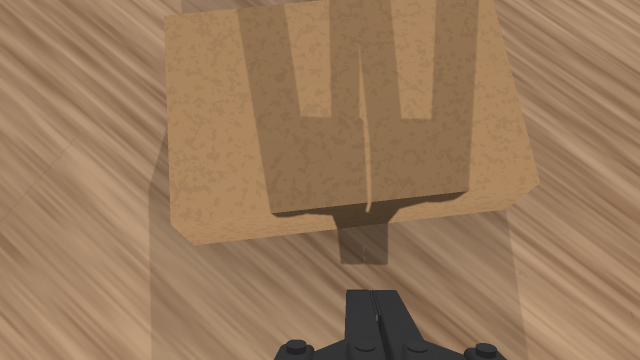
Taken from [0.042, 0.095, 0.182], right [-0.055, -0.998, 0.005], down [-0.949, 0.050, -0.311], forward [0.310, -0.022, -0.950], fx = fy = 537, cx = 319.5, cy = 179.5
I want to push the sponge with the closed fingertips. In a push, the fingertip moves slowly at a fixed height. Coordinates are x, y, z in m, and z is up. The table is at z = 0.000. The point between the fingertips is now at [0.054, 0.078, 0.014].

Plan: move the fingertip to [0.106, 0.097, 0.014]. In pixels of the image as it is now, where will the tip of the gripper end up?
[301, 153]

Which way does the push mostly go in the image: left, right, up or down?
up

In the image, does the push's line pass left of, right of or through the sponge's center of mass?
Left of it

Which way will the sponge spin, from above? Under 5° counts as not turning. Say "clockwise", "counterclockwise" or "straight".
clockwise
